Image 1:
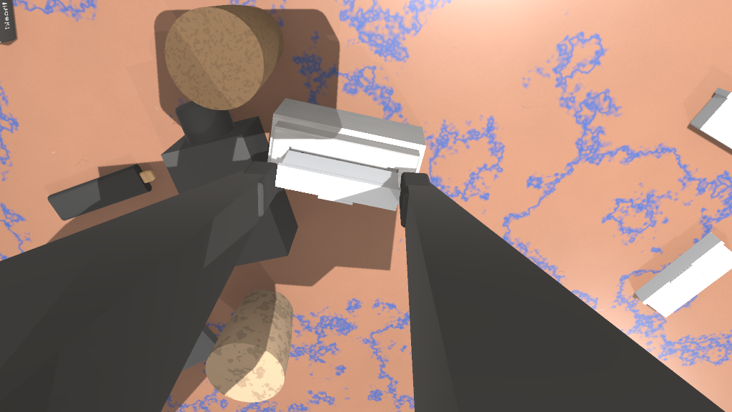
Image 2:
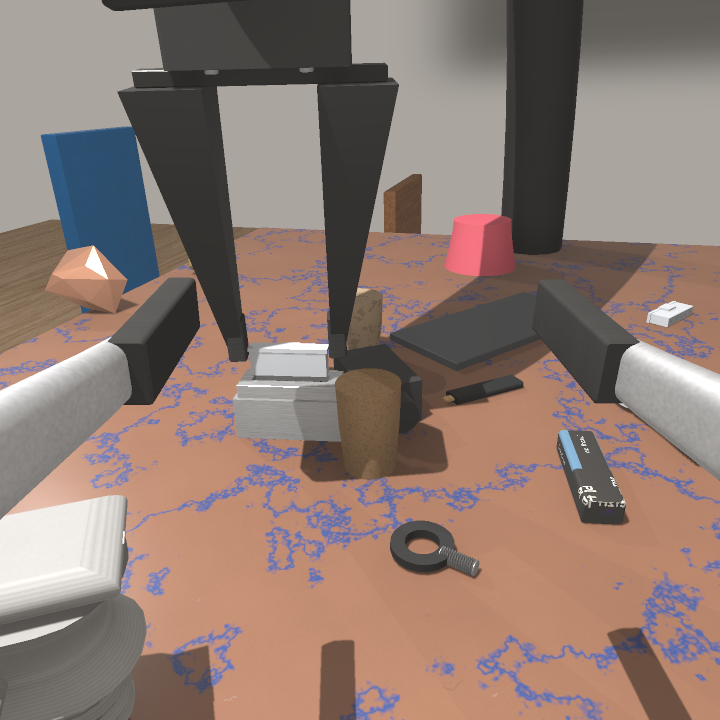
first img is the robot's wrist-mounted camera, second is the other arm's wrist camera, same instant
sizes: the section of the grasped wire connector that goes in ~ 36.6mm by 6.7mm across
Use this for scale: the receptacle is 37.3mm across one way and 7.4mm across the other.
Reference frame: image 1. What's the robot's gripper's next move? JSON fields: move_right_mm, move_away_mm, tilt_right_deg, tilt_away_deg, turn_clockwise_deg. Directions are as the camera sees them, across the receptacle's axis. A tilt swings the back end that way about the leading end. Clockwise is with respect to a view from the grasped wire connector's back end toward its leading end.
{"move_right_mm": 0.0, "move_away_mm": 0.0, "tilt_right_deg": 0, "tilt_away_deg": 0, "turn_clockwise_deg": 0}

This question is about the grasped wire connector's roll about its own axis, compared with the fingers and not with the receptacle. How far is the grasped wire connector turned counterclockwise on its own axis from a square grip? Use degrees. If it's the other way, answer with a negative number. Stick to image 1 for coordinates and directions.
-8.3
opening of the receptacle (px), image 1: x=342, y=168
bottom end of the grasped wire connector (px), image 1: x=341, y=170
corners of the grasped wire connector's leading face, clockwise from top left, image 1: x=289, y=149, x=397, y=172, x=393, y=190, x=286, y=168
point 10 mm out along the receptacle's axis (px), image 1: x=339, y=179
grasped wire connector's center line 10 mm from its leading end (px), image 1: x=339, y=182
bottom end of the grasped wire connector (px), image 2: x=290, y=373
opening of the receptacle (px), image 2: x=290, y=377
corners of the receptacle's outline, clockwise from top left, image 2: x=255, y=373, x=330, y=375, x=327, y=382, x=251, y=380
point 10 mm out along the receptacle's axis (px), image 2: x=289, y=358
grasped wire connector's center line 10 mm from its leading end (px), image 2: x=288, y=354
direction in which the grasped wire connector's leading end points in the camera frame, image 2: [0.02, 0.91, 0.41]
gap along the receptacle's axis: 2 mm
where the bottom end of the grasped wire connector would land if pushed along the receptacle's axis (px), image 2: x=290, y=377
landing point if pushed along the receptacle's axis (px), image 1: x=342, y=168

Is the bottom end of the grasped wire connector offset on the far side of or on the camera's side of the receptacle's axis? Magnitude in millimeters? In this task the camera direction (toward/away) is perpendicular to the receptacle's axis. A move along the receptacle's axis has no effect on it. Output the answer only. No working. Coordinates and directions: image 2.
0 mm

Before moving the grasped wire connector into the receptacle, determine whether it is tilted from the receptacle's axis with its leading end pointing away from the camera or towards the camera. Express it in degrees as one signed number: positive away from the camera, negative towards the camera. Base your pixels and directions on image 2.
-0.1
